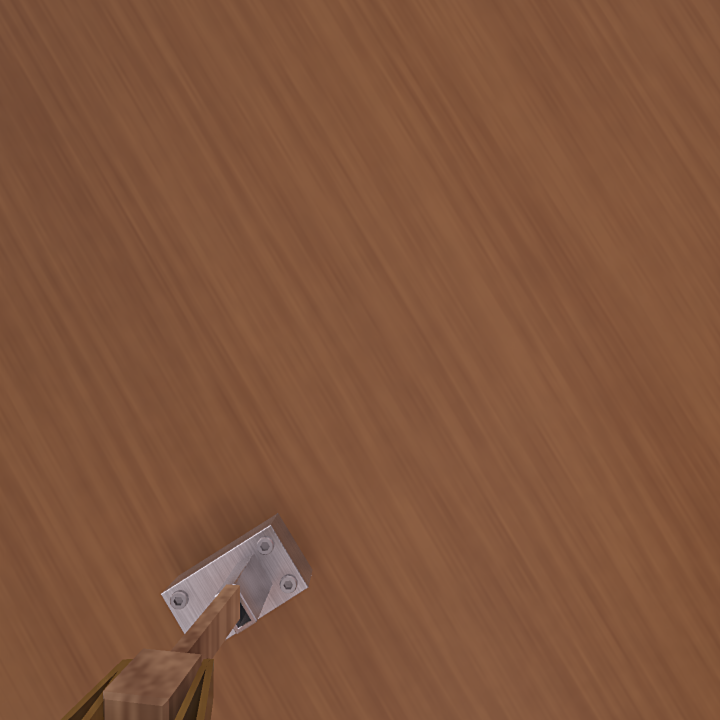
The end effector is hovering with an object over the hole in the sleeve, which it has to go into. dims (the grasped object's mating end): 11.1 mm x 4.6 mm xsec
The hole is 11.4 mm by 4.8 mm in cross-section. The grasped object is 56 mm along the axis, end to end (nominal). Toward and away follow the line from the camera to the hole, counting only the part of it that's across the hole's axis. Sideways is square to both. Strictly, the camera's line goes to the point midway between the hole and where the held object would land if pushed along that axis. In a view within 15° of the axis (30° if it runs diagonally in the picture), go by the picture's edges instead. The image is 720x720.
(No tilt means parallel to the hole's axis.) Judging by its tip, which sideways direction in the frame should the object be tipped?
Left
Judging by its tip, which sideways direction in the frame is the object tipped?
Right
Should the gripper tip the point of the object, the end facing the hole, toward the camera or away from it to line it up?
Away from it
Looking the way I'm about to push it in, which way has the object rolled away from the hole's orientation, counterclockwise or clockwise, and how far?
Clockwise, 33°.
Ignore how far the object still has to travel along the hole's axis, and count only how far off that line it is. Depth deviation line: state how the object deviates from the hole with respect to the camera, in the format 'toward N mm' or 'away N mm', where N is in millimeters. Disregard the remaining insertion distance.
toward 2.5 mm
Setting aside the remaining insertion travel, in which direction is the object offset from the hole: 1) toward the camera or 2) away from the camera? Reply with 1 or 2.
1
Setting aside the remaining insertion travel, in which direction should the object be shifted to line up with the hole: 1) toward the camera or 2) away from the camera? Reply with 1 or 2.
2
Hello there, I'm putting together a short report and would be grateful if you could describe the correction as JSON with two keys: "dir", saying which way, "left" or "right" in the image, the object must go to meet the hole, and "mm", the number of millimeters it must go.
{"dir": "right", "mm": 1.9}
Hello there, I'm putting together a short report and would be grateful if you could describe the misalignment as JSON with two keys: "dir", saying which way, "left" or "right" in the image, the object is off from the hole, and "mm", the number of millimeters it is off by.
{"dir": "left", "mm": 1.9}
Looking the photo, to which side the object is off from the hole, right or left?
Left
